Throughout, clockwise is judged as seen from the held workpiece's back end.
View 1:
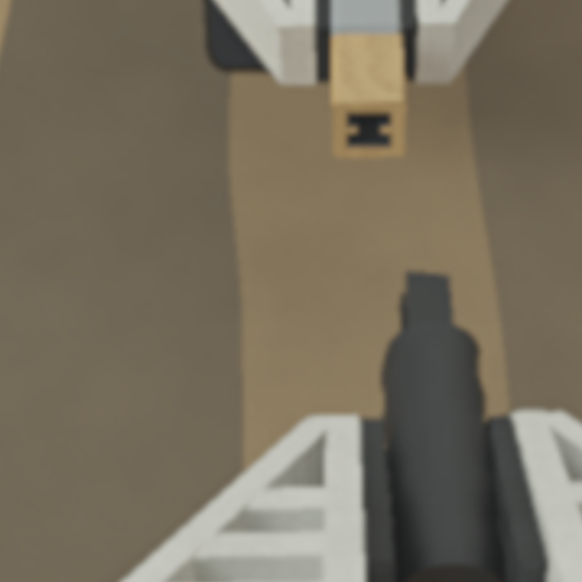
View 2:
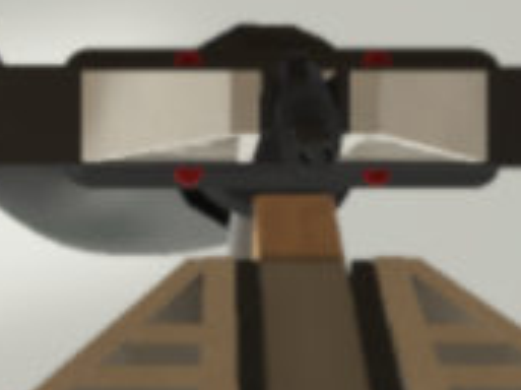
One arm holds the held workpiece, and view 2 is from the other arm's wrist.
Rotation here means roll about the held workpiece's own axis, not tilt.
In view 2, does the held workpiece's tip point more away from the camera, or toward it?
Toward
